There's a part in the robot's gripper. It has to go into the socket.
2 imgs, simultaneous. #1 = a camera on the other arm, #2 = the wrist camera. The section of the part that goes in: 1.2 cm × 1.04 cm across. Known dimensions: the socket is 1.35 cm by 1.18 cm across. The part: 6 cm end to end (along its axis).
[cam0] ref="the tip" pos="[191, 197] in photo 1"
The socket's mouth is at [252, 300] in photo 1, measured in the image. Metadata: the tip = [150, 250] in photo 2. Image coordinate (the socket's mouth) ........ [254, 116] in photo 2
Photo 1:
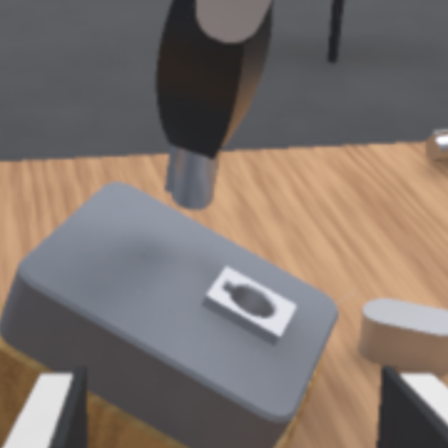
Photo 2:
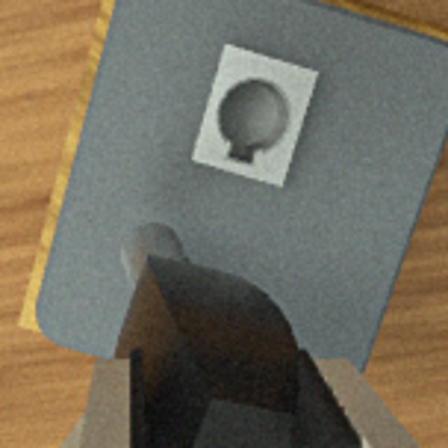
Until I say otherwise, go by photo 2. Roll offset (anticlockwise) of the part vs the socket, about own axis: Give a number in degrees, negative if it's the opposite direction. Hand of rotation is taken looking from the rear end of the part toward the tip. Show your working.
Across its tip, its midline runs from [123, 244] to [177, 257]
Matched to the socket, that would run from [123, 244] to [177, 256]
So it's rolled about 1° clockwise
Final answer: -1

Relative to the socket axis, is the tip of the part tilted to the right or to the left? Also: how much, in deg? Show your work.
Tip at [150, 250]
50 mm back along its center line: [220, 404]
If it were straight, that would be at [157, 313]
The difference has a component of 65.5 px to the right
At about 7.81 px/mm, that's 65.5 / 7.81 = 8.4 mm
Its rear end leans asin(8.4 / 50) = 10° that way, so its tip points to the left
Final answer: 10° left

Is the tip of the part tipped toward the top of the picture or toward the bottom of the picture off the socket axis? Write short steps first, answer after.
Tip at [150, 250]
50 mm back along its center line: [220, 404]
If it were straight, that would be at [157, 313]
The difference has a component of 95.8 px toward the bottom of the picture
At about 7.62 px/mm, that's 95.8 / 7.62 = 12.6 mm
Its rear end leans asin(12.6 / 50) = 15° that way, so its tip points toward the top of the picture
Final answer: Up

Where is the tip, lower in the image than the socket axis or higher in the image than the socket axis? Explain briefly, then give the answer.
Tip at [150, 250], socket at [254, 116]
Gap along the axis ≈ 10.2 mm
Pushed straight in, it lands at [149, 241]
Its miss has a component of 124.8 px toward the bottom of the picture
Scale that way ≈ 5.87 px/mm
Offset = 124.8 / 5.87 = 21.3 mm
Final answer: Lower

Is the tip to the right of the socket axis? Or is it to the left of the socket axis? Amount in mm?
17.8 mm left

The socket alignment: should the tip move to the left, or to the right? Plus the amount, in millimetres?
17.8 mm right
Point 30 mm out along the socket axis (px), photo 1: [310, 196]
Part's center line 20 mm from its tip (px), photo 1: [202, 126]
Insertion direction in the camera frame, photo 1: [-0.36, 0.69, 0.62]
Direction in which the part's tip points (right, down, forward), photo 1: [-0.10, 0.63, 0.77]
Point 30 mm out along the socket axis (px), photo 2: [275, 125]
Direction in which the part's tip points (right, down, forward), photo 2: [-0.17, -0.52, 0.84]
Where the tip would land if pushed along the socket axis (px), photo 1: [176, 231]

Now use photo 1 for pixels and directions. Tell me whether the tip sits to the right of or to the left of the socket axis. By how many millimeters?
24.4 mm left

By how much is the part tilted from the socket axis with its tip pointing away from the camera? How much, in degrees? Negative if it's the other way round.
13
